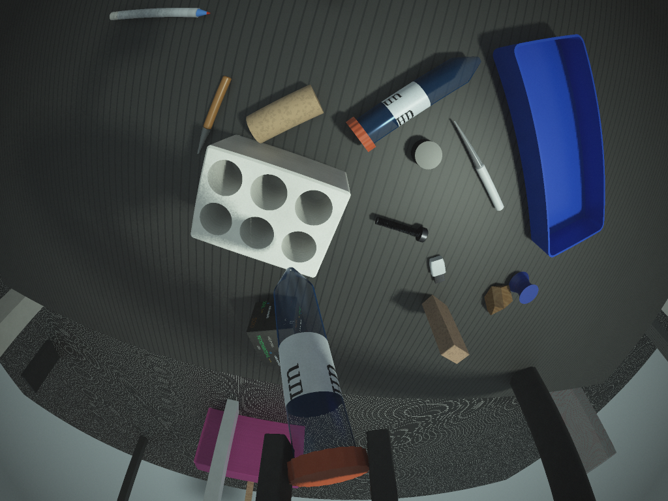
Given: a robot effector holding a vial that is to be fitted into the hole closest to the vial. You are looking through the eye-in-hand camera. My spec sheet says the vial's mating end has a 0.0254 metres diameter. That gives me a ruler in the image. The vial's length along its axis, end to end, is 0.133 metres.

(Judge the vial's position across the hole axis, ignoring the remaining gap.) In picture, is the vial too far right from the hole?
No
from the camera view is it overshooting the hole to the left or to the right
to the left
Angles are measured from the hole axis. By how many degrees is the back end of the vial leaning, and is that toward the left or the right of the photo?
12°, toward the right.
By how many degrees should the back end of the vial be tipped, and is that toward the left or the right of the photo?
12°, toward the left.
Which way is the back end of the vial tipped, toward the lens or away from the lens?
Away from the lens
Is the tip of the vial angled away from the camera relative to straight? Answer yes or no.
no
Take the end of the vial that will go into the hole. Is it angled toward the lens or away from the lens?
Toward the lens
